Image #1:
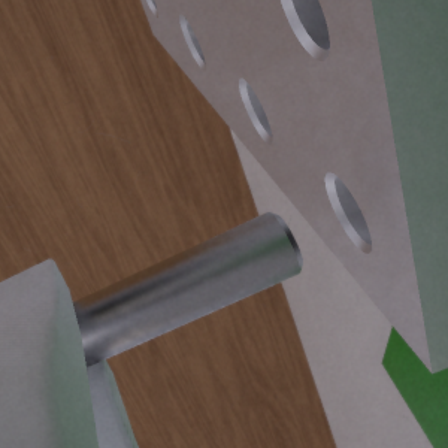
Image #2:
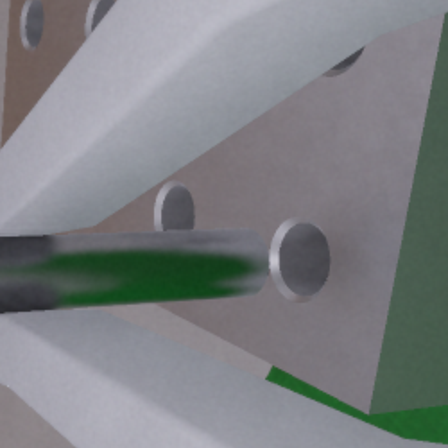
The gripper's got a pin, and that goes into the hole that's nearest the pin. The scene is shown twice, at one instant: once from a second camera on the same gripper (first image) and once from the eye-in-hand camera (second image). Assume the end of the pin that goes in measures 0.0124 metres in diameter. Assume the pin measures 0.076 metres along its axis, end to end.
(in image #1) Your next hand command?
It's lined up and straight, so slide it straight in.
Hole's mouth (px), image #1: [347, 213]
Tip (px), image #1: [289, 240]
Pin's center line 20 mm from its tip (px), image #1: [185, 287]
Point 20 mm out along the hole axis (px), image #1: [240, 261]
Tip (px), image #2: [251, 262]
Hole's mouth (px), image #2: [298, 259]
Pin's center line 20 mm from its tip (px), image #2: [155, 267]
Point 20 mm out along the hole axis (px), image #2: [207, 264]
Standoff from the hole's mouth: 1.08 cm
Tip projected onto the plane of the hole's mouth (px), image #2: [299, 259]
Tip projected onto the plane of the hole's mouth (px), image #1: [348, 213]
